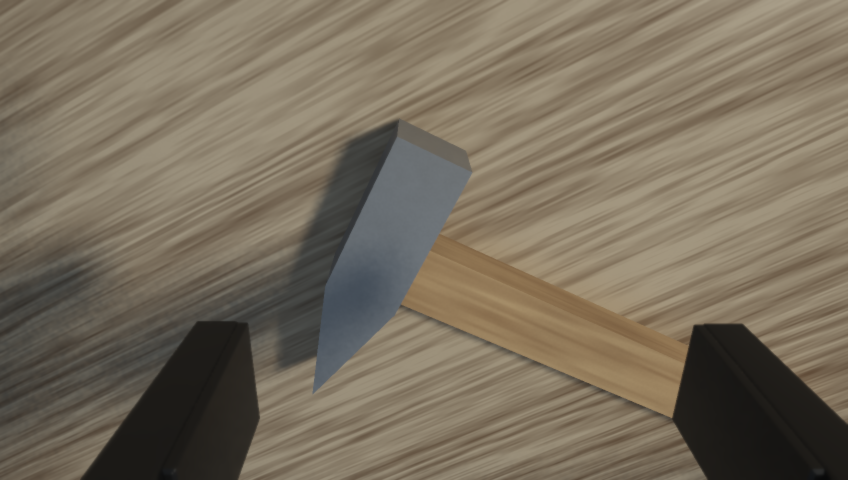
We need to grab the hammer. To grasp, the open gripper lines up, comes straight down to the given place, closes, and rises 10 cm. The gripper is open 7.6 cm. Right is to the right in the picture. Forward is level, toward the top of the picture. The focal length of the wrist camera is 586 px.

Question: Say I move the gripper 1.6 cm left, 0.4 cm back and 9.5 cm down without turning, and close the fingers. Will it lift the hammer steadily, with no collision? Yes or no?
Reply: Yes

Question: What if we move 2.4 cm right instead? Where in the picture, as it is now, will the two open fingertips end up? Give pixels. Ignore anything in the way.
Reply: (388, 370) and (812, 371)

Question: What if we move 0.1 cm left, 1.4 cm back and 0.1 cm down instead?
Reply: (258, 427) and (659, 427)
